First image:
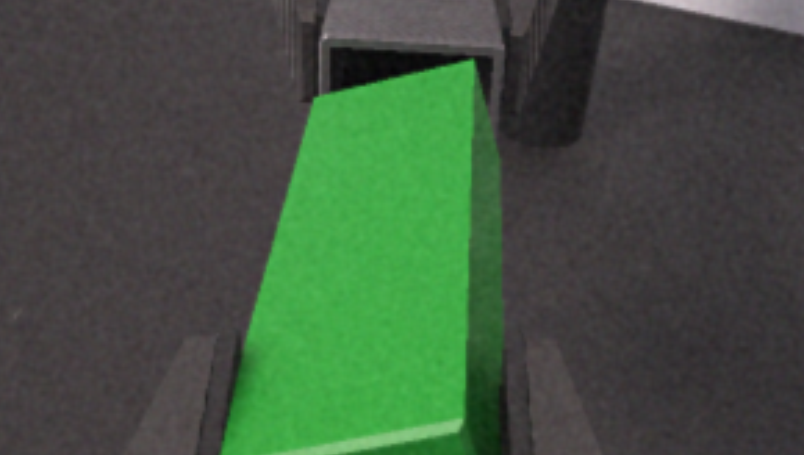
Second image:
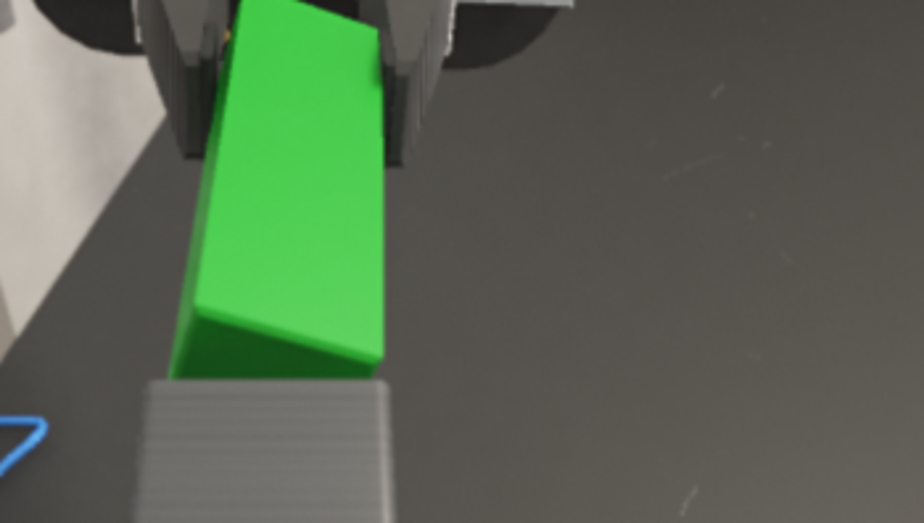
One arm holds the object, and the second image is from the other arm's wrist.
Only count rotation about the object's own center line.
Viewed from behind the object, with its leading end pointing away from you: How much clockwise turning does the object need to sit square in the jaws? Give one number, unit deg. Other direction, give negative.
16
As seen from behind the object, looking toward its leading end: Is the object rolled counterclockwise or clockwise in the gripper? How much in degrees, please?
counterclockwise, 16°
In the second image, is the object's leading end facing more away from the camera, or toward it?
toward
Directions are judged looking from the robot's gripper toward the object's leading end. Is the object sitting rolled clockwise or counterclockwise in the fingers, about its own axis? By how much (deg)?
counterclockwise, 16°
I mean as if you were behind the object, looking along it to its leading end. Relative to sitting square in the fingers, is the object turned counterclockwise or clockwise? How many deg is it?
counterclockwise, 16°
